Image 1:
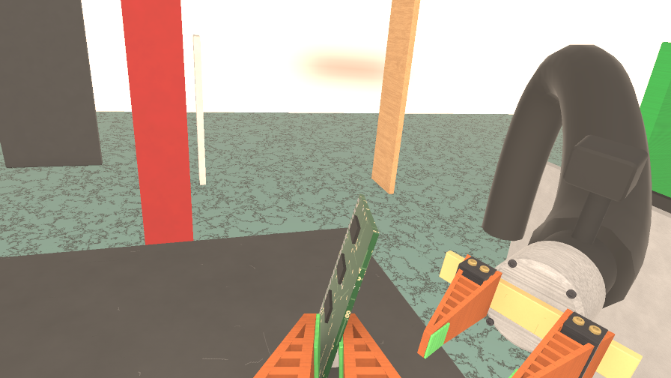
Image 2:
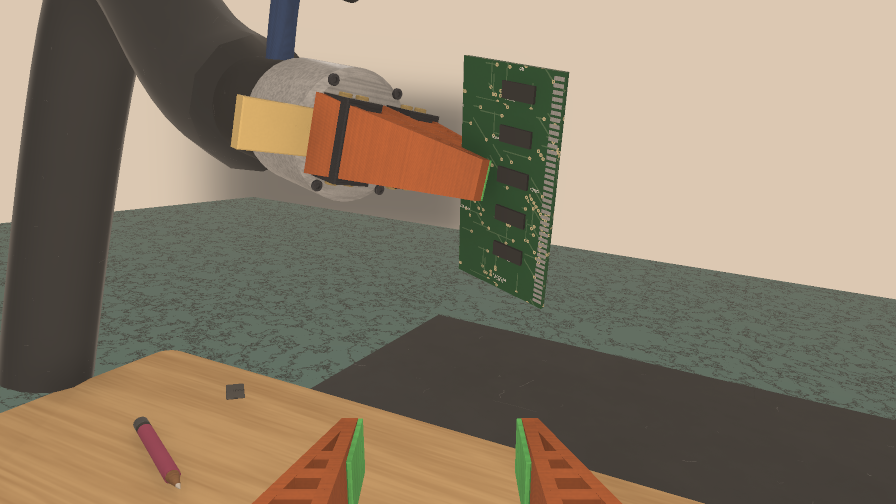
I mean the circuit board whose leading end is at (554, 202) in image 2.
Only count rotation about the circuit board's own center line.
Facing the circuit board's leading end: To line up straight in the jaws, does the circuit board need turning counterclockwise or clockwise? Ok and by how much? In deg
clockwise, 18°
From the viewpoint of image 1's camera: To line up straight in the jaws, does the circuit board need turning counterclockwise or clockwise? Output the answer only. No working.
counterclockwise
